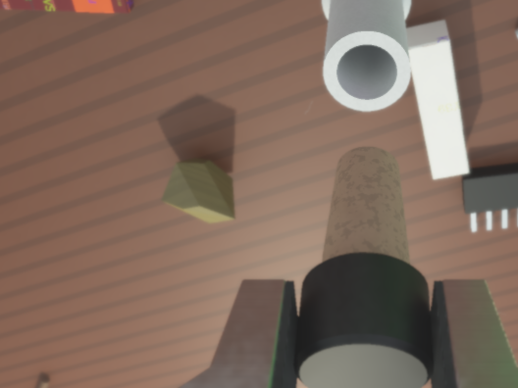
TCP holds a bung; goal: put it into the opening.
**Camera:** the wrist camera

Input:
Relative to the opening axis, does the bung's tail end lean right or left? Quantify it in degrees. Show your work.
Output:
Tip at x=367, y=169
30 mm back along its center line: x=365, y=299
If it were straight, that would be at x=368, y=284
The difference has a component of 3.9 px left
At about 6.3 px/mm, that's 3.9 / 6.3 = 0.6 mm
Its tail end leans asin(0.6 / 30) = 1° that way, so its tip points right
Answer: left, 1°
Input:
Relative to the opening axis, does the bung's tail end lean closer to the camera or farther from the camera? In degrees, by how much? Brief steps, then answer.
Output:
If it were straight, the bung would be seen about 37° from end-on
It's seen about 44° from end-on
Its tail end leans 44 - 37 = 7° farther from the camera, so its tip points closer to the camera
Answer: farther, 7°
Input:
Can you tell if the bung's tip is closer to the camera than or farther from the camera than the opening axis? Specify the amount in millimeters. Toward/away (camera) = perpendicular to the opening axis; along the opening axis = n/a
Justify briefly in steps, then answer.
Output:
Tip at x=367, y=169, opening at x=366, y=73
Gap along the axis ≈ 44.8 mm
Pushed straight in, it lands at x=367, y=61
Its miss has a component of 11.9 px closer to the camera
Scale that way ≈ 3.68 px/mm
Offset = 11.9 / 3.68 = 3.2 mm
Answer: closer, 3.2 mm
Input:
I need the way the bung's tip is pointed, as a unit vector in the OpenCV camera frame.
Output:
[0.02, -0.76, 0.65]
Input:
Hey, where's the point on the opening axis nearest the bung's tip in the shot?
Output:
x=367, y=183
